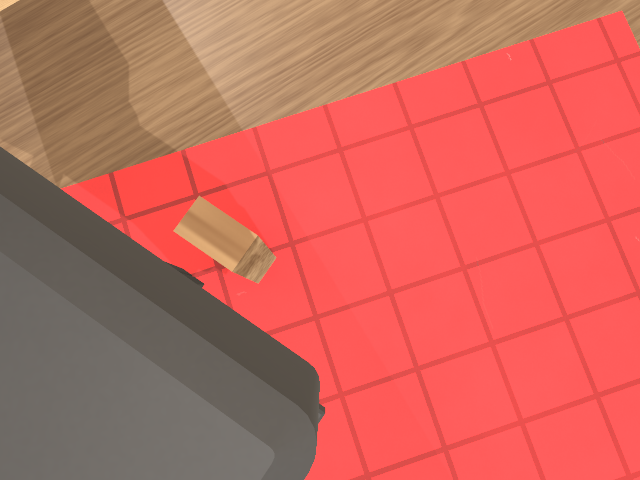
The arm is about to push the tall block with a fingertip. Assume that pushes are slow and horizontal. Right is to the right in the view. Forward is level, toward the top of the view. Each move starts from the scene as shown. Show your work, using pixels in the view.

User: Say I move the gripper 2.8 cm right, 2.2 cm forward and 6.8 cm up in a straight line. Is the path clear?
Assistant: Path of the gripper's tip: (185, 286) to (221, 197)
Height above the table: 4.5 cm to 11.3 cm
After 2.7 cm, a finger hits the tall block at (213, 258).
Answer: No.

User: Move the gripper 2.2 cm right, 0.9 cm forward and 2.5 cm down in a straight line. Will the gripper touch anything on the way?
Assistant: Path of the gripper's tip: (185, 286) to (248, 269)
Height above the table: 4.5 cm to 1.9 cm
After 2.0 cm, a finger hits the tall block at (217, 260).
Answer: Yes.
